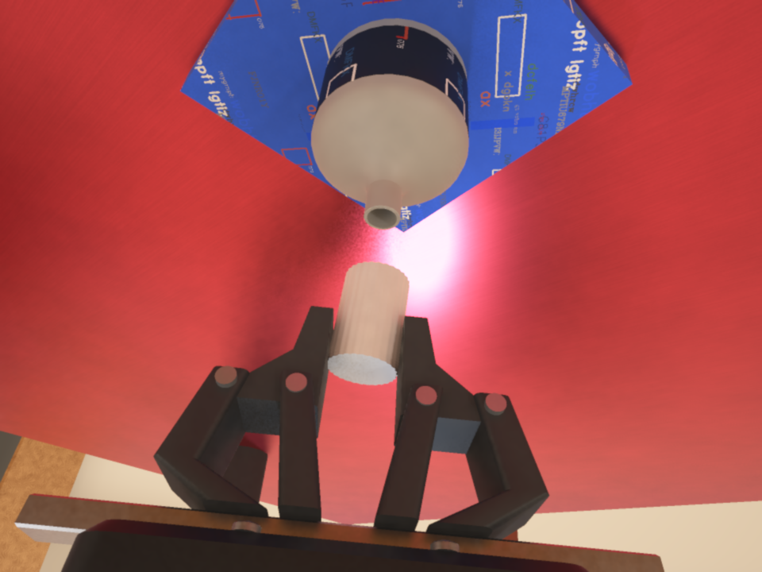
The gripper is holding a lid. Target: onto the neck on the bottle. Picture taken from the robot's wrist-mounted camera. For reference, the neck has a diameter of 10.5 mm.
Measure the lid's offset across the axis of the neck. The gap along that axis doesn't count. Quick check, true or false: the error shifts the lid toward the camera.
False
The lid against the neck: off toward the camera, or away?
away
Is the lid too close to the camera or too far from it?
Too far
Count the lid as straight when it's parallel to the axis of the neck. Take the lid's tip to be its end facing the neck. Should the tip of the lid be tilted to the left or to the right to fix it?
The tip should be tilted to the left.
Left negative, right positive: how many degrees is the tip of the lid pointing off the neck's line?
4°
